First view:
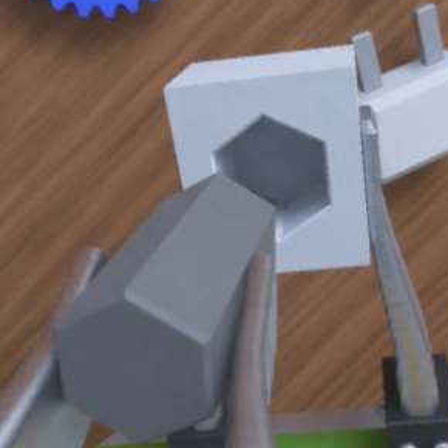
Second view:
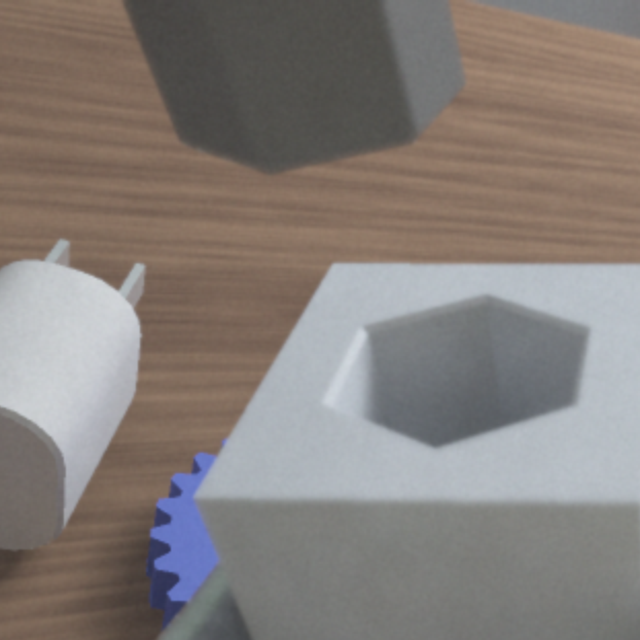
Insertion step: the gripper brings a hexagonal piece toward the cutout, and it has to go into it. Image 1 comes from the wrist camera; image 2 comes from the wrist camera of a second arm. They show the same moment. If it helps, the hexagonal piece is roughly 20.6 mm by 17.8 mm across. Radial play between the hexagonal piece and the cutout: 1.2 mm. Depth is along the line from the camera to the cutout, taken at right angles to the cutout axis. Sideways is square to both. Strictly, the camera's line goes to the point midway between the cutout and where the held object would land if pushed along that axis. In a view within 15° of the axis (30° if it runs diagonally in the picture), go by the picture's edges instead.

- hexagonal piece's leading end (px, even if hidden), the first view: (221, 232)
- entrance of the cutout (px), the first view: (271, 180)
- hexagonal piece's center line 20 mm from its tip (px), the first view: (188, 285)
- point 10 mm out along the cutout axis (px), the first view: (266, 197)
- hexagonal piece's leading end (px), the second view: (330, 121)
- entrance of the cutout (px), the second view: (463, 363)
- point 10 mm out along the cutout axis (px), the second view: (445, 259)
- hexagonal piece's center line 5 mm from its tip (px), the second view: (308, 49)
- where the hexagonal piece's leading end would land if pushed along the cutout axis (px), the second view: (387, 371)
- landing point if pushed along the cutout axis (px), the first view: (239, 191)

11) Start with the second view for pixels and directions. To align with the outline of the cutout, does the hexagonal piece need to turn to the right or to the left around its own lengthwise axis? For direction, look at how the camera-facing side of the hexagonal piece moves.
right

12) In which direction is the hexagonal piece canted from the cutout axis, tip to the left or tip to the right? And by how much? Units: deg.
right, 4°

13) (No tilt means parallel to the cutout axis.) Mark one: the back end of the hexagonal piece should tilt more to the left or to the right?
right

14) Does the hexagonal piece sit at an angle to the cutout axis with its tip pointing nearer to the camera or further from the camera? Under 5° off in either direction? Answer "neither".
neither

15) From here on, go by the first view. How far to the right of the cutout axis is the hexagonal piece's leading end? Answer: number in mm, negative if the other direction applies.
-5.0

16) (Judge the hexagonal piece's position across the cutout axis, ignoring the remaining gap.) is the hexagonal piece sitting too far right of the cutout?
no
